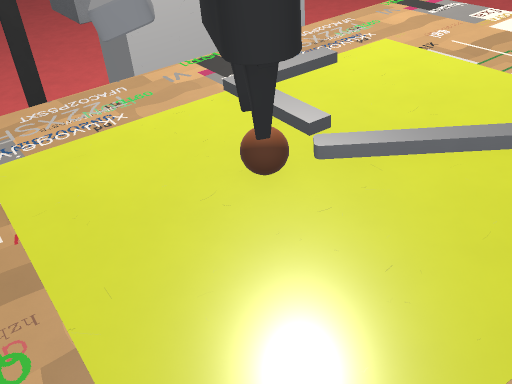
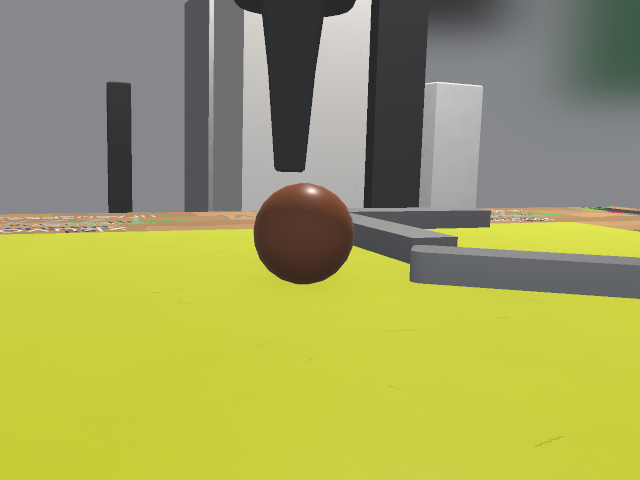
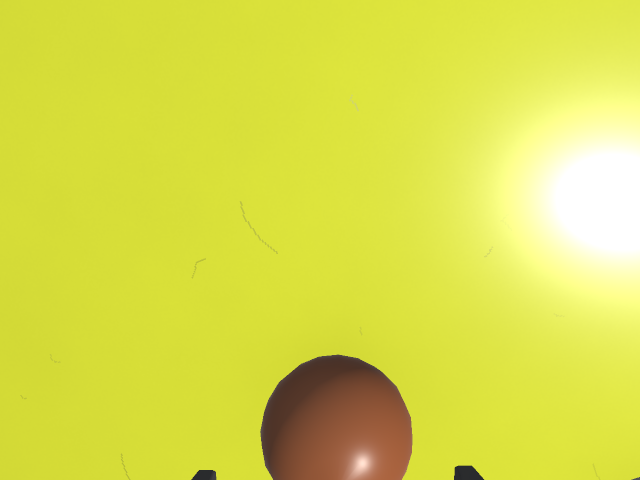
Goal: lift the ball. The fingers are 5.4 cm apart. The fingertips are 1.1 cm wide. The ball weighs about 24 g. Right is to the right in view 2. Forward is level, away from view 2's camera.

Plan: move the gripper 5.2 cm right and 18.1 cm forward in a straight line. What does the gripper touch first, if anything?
Nothing
